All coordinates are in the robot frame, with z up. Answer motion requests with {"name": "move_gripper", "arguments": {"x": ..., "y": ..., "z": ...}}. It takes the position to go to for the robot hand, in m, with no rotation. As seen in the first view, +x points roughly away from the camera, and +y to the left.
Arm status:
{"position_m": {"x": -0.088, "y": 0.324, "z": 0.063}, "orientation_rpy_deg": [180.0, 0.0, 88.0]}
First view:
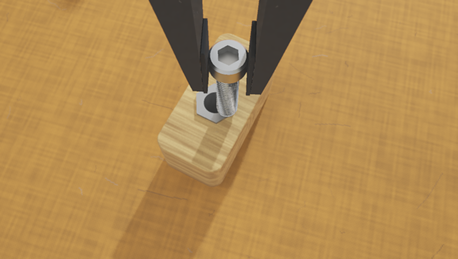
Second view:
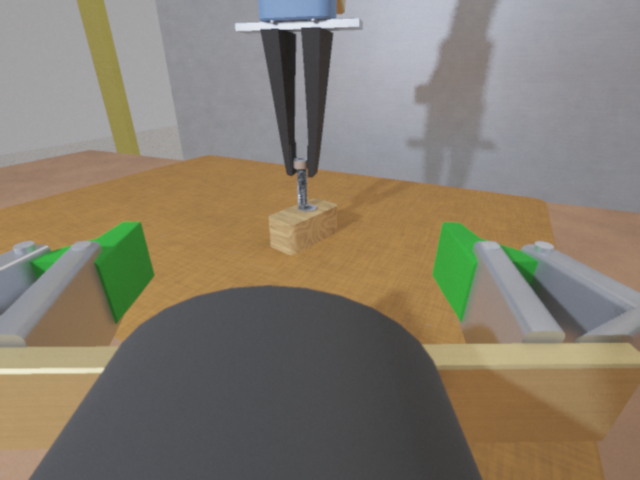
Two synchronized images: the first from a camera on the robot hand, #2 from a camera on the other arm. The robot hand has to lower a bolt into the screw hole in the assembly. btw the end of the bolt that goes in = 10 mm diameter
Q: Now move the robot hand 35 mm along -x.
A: {"name": "move_gripper", "arguments": {"x": -0.123, "y": 0.324, "z": 0.063}}
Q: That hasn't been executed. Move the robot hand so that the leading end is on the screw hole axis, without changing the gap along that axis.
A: {"name": "move_gripper", "arguments": {"x": -0.085, "y": 0.330, "z": 0.063}}
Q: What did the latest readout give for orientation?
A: [180.0, 0.0, 88.0]
